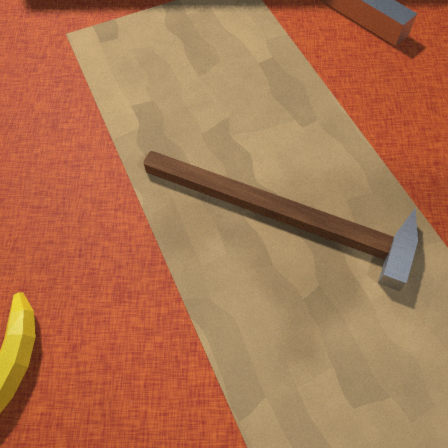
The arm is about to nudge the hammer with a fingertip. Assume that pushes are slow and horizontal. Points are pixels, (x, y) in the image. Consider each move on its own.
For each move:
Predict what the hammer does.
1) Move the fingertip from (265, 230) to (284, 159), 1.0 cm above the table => It slides, and turns clockwise by about 30° (seen from above).
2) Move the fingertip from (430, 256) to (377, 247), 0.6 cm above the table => It slides along with almost no turn.
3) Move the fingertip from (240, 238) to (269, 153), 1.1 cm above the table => It slides, and turns clockwise by about 30° (seen from above).
